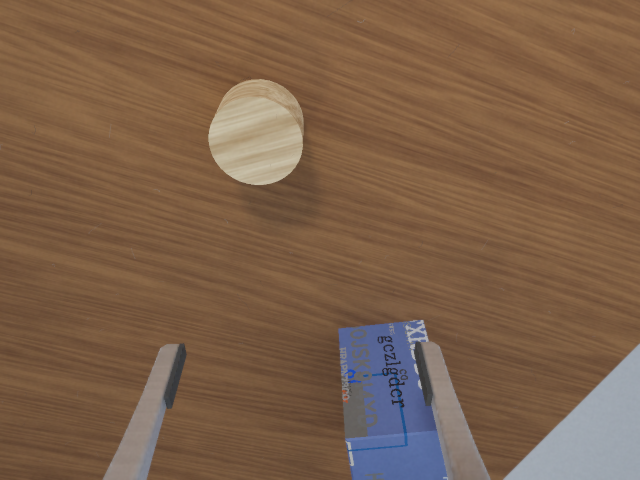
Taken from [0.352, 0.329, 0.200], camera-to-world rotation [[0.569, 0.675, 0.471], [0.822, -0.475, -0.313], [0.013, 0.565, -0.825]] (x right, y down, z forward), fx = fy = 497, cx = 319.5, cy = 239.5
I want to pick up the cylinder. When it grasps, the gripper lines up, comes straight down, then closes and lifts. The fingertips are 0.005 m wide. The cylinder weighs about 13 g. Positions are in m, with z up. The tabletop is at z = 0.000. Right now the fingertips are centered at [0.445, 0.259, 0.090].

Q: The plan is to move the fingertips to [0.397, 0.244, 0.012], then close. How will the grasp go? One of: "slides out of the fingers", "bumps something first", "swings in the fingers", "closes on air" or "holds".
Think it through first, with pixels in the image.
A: Open fingertips: [116, 153] and [293, 152]
Their height above the table: 0.012 m
Way in: a finger hits the cylinder at [295, 166].
Answer: bumps something first

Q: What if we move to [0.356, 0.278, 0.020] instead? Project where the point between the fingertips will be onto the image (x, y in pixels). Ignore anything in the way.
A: [195, 15]

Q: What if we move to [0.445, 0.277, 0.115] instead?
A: [355, 390]

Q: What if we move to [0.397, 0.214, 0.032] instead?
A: [141, 214]

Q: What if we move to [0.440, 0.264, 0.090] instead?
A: [305, 331]

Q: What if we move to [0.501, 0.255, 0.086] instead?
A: [381, 429]

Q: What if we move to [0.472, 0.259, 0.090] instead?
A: [346, 392]

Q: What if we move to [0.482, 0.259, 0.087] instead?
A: [362, 402]
